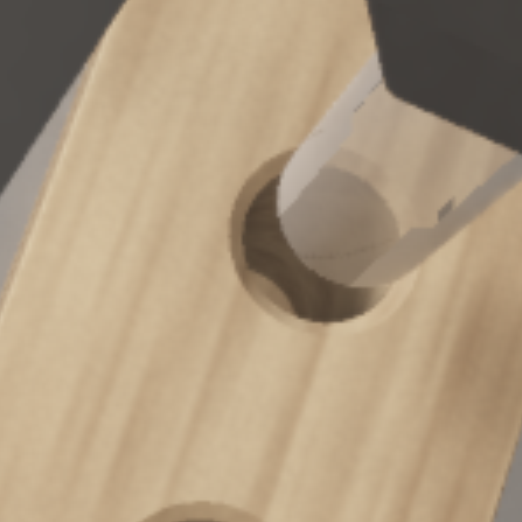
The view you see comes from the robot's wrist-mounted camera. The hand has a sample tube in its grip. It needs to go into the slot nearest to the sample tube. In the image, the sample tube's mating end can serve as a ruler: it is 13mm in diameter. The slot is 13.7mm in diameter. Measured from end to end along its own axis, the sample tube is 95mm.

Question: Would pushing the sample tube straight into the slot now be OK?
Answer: Yes. It's lined up and straight, so slide it straight in.
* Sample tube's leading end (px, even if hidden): (356, 210)
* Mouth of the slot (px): (326, 240)
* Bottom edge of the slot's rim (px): (324, 320)
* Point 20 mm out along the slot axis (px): (386, 181)
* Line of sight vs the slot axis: 18°
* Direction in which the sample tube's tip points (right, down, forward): [-0.36, 0.13, 0.92]
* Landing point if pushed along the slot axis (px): (327, 238)
